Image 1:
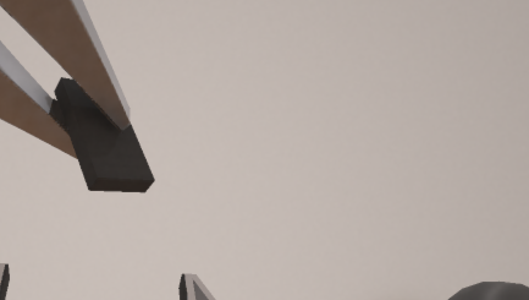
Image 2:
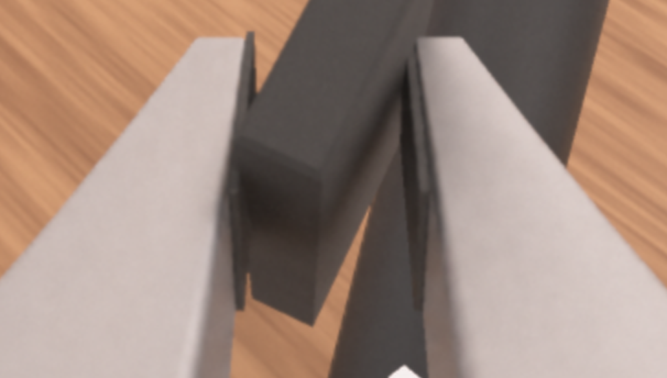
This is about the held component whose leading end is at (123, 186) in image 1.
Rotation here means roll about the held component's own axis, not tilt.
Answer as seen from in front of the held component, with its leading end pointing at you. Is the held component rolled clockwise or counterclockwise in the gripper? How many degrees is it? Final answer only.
counterclockwise, 25°
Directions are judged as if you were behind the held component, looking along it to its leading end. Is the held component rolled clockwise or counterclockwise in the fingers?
clockwise
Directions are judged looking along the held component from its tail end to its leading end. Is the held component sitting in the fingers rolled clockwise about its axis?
yes
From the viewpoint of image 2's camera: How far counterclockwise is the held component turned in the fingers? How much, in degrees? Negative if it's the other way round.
-25
